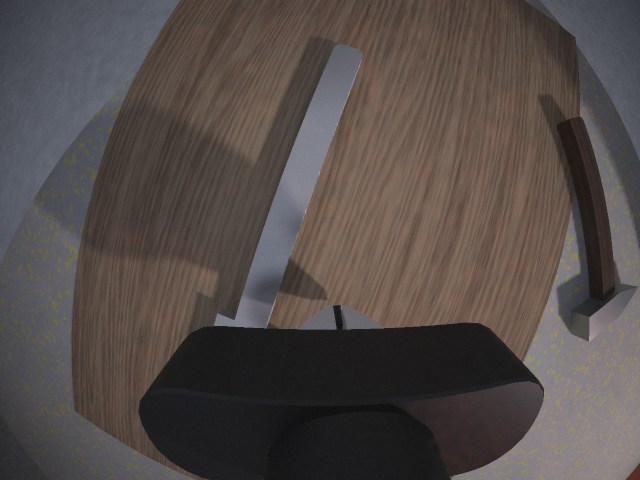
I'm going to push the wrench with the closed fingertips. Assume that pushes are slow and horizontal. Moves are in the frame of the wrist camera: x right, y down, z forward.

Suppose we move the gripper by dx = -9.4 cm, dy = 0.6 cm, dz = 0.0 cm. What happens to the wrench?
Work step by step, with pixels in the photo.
The push goes from (336, 308) to (190, 312).
In the photo, it goes mostly left.
The center of mass is at (281, 230).
The push's line passes below the center of mass.
Pushing left, below the center of mass, turns it clockwise.
Answer: It slides, and turns clockwise by about 25° (seen from above).
